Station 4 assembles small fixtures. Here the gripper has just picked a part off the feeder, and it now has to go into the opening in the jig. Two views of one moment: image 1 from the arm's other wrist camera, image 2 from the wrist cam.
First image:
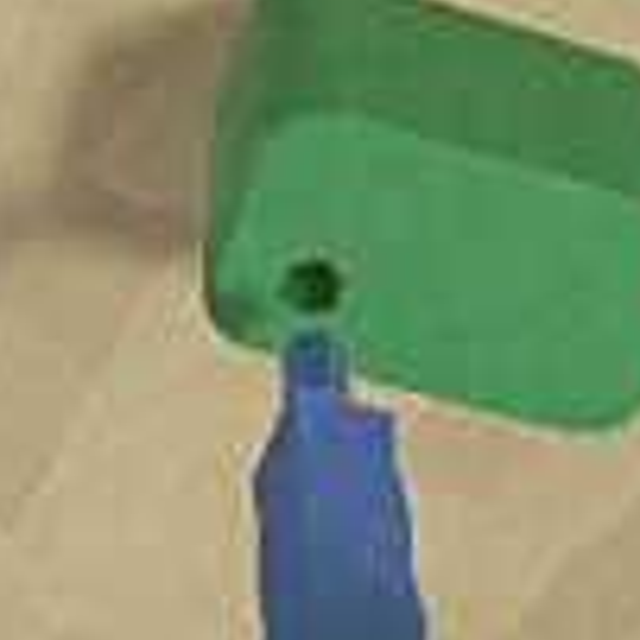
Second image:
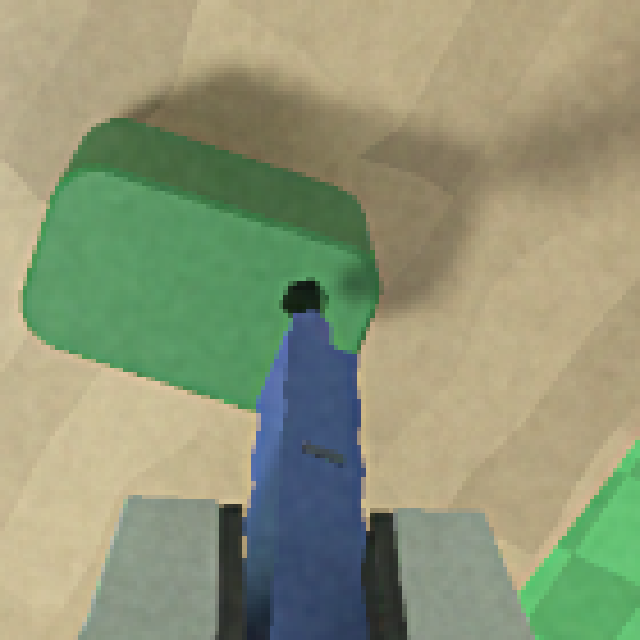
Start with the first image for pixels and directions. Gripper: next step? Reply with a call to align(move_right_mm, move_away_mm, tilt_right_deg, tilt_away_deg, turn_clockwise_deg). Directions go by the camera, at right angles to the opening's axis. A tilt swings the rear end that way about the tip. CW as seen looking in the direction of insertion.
align(0.2, 0.1, -2, 4, -1)
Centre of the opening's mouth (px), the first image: (312, 287)
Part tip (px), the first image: (312, 354)
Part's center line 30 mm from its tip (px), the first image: (333, 560)
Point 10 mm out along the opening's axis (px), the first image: (314, 349)
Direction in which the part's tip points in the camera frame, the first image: [0.01, -0.52, 0.85]
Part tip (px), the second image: (308, 329)
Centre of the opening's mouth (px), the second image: (305, 301)
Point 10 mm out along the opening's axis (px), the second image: (307, 326)
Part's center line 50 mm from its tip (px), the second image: (303, 537)
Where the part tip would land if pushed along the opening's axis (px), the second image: (306, 301)
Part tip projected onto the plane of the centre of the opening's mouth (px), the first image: (310, 287)
